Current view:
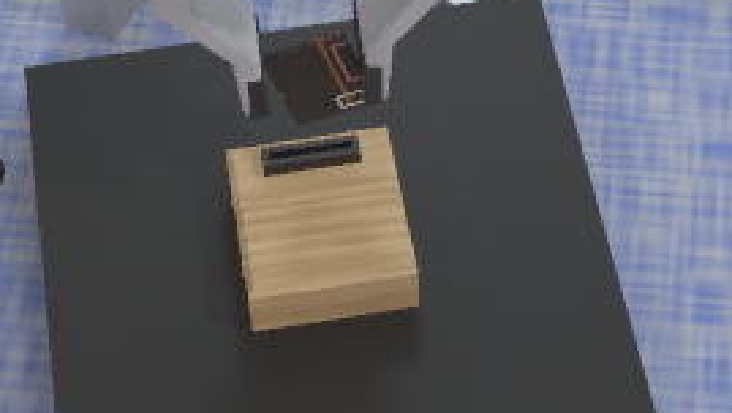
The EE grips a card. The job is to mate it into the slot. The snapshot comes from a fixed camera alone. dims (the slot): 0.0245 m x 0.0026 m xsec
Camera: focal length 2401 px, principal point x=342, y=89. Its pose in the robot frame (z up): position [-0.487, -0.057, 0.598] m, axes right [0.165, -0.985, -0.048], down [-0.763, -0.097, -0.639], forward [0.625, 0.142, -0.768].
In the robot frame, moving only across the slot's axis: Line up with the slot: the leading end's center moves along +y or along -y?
+y

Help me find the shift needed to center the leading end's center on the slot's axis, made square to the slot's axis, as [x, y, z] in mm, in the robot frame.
[-3.5, 7.9, 0.0]

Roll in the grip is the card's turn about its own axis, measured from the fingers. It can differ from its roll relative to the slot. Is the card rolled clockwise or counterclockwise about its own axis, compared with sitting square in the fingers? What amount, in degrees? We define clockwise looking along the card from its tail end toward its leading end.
0°

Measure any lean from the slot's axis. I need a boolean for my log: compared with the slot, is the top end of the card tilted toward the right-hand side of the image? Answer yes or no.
no

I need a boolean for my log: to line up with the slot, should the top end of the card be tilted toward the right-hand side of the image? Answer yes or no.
yes

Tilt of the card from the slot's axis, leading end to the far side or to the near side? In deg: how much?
1° to the far side

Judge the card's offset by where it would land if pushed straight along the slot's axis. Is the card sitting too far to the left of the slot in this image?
No

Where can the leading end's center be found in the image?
x=337, y=112

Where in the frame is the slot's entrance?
x=310, y=150

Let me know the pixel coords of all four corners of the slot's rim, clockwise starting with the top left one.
x=268, y=153, x=351, y=140, x=353, y=147, x=269, y=160

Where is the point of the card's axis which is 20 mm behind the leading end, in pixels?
x=315, y=70

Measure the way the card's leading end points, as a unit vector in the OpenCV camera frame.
[0.31, 0.58, 0.75]

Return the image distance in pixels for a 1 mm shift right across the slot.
3.4

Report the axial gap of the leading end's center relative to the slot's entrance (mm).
14.6

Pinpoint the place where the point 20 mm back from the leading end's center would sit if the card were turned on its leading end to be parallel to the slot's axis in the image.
x=333, y=67

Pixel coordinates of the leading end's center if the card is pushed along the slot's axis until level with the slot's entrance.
x=339, y=143

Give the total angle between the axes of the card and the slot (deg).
15
